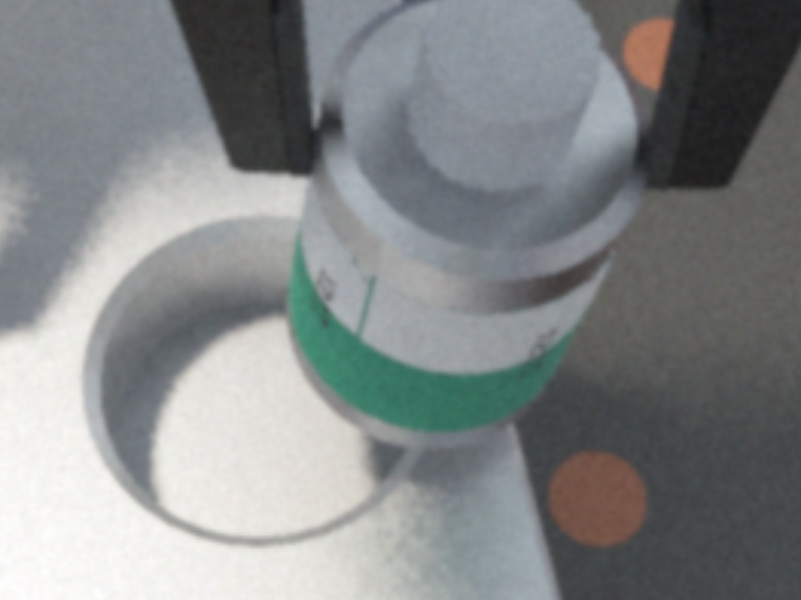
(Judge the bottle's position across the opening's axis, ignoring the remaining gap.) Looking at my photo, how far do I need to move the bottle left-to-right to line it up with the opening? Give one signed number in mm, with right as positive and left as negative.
-18.1 mm
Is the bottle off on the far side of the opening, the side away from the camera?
Yes
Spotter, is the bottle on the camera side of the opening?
No
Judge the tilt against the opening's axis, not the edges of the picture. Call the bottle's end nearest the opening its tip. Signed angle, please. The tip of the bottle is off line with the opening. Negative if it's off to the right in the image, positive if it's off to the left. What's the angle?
4°
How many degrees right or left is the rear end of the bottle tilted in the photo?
4° right.
